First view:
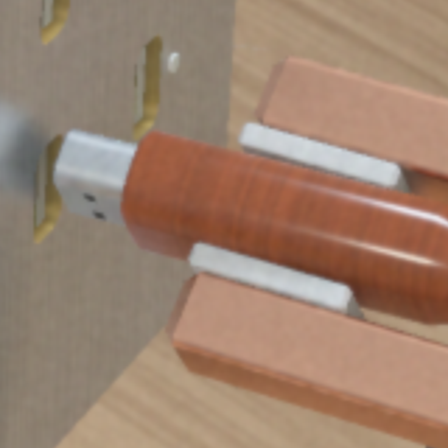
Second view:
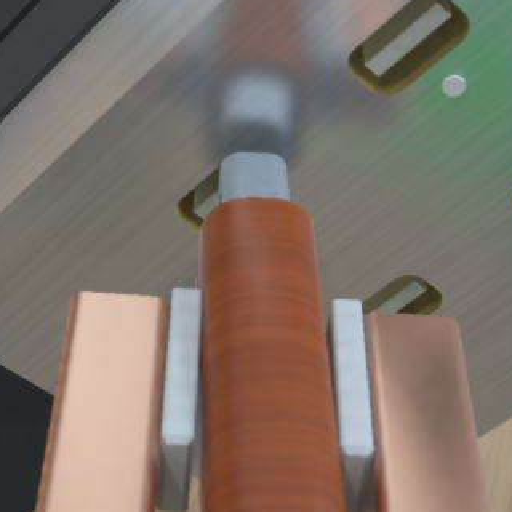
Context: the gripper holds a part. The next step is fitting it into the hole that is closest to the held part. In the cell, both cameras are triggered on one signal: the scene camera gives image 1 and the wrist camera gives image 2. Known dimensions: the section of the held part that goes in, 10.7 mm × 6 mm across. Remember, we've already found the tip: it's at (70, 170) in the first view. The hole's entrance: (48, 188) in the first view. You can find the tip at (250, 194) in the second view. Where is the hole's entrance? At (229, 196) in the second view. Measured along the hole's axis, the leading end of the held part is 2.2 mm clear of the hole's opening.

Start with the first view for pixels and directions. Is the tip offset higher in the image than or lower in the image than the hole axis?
Higher
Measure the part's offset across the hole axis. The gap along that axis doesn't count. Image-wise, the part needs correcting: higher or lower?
Lower
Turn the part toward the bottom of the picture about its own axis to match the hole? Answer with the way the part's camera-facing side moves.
No
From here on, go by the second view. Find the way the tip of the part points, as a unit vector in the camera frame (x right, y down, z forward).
[-0.05, -0.70, 0.72]
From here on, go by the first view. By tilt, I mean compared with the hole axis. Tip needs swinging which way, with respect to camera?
Away from the camera.
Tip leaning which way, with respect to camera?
Toward the camera.
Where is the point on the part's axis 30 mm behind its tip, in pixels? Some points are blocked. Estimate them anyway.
(358, 244)
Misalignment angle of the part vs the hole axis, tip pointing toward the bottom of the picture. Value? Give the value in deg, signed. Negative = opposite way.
2
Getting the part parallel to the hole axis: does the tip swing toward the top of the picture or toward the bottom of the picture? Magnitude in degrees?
Up, 2 degrees
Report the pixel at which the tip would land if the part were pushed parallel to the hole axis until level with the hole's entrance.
(49, 164)
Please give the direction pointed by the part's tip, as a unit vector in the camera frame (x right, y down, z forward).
[-0.90, -0.22, 0.38]
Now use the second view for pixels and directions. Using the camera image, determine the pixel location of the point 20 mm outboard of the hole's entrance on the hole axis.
(224, 346)
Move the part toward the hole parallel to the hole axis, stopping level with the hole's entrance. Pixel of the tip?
(250, 179)
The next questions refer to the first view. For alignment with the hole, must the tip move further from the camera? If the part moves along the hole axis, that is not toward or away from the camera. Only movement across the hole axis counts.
Yes
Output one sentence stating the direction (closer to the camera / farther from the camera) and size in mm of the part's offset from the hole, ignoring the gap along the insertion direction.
The part is 1.6 mm closer to the camera.
